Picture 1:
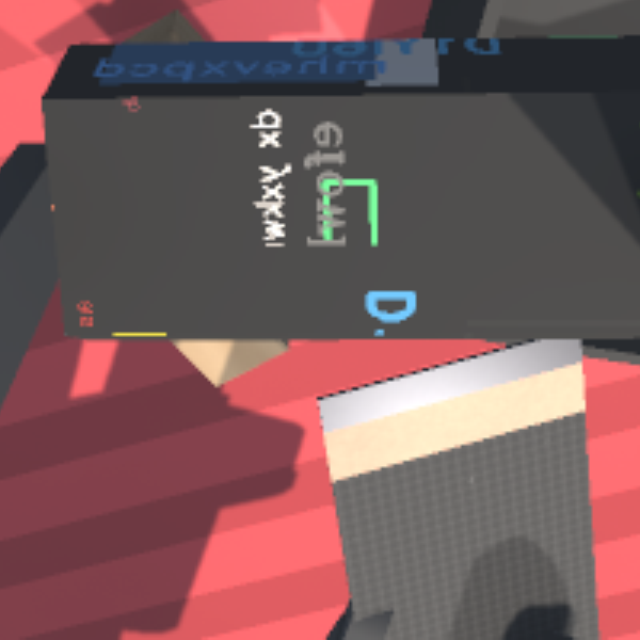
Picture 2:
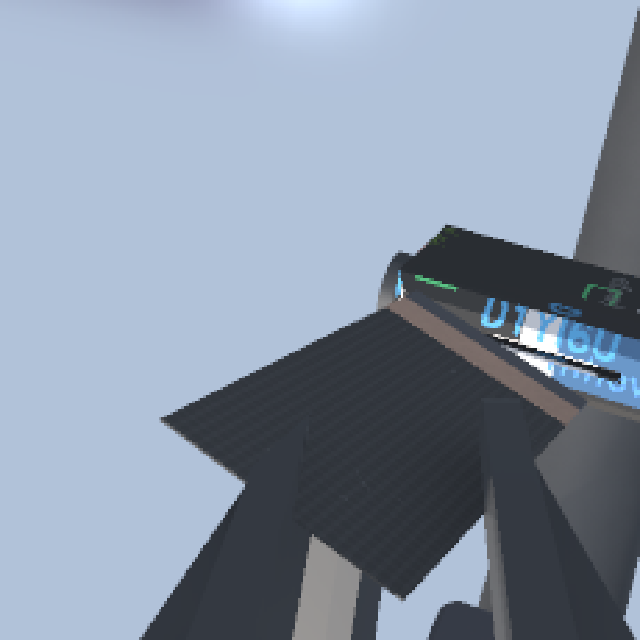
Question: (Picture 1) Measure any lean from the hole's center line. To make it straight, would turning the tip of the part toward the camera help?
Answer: No

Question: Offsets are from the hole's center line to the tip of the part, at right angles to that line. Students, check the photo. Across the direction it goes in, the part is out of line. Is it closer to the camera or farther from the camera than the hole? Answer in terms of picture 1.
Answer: Farther

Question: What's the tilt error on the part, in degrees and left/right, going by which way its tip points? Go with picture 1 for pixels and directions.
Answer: 5° left

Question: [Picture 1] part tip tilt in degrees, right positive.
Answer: -5

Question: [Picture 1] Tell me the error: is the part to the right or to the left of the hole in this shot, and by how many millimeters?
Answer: To the right, 2 millimeters
